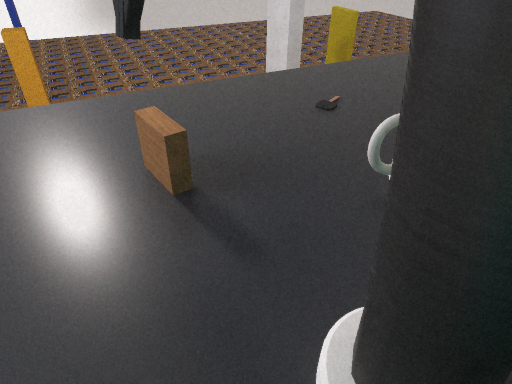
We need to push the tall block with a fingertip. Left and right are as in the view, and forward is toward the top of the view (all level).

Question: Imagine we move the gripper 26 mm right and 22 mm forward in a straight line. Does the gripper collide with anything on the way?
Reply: No
